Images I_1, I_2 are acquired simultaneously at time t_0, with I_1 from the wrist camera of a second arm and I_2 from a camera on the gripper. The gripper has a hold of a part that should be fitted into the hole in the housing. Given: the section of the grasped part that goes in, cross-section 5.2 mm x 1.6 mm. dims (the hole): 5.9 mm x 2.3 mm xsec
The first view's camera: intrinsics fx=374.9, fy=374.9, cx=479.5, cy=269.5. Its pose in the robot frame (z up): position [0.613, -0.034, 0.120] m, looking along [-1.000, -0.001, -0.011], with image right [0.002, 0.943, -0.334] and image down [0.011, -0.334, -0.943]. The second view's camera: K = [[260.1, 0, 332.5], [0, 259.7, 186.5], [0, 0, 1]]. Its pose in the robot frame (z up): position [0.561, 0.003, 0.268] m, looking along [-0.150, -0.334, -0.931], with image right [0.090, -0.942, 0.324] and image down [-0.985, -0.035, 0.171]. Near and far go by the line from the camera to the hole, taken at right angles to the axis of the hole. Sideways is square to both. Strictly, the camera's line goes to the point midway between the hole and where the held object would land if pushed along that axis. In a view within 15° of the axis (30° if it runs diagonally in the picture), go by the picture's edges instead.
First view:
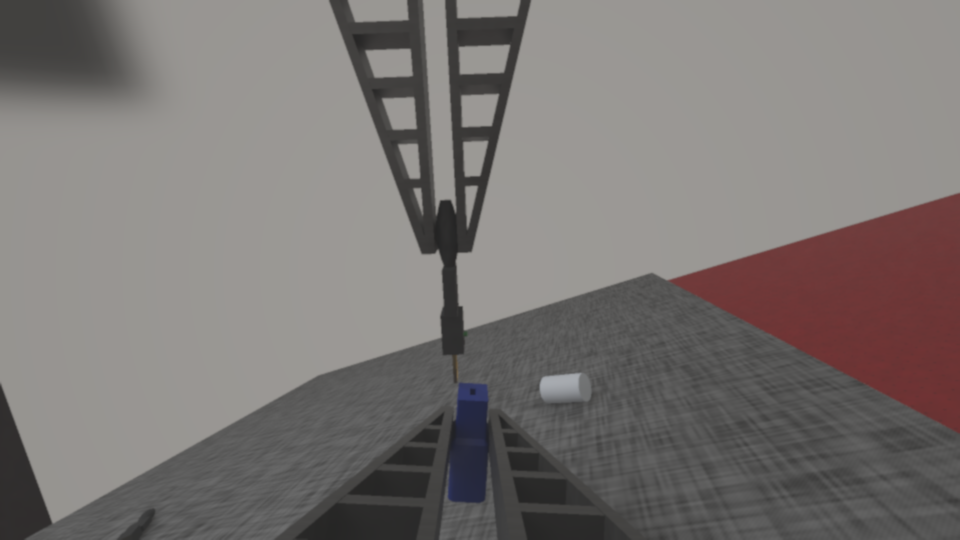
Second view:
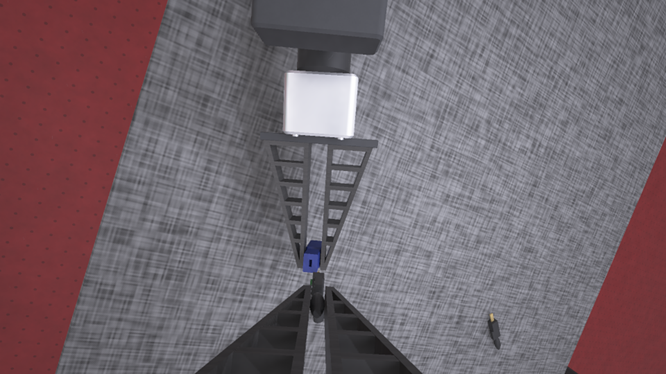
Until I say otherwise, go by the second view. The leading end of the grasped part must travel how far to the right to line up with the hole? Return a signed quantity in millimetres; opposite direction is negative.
-9.3
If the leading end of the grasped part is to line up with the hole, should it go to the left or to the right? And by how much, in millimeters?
left, 9.3 mm
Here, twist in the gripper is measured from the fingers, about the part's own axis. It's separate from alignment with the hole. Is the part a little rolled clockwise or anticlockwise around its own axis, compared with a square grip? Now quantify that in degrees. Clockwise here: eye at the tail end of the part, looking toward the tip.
Can't tell exactly from this view: somewhere between 16° clockwise and 20° anticlockwise. I'd look again from closer, or from another side.
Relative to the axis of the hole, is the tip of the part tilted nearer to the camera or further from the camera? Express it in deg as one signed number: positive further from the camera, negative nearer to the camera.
7
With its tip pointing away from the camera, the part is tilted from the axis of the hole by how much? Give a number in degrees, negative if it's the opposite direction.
7
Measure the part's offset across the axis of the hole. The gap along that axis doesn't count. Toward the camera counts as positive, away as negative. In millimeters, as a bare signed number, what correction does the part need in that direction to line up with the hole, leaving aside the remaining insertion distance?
6.2
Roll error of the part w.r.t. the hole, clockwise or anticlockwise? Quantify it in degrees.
Hard to tell from this view: somewhere between 11° clockwise and 25° anticlockwise. I'd look again from closer, or from another side.
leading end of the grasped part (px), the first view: (456,380)
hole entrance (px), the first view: (472,391)
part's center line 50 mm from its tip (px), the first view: (449,263)
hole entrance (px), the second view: (310,263)
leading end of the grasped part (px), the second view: (318,274)
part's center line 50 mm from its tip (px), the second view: (317,296)
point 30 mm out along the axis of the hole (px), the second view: (304,277)
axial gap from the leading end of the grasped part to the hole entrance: 0.5 mm
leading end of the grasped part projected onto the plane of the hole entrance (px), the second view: (318,274)
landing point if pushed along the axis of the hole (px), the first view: (455,381)
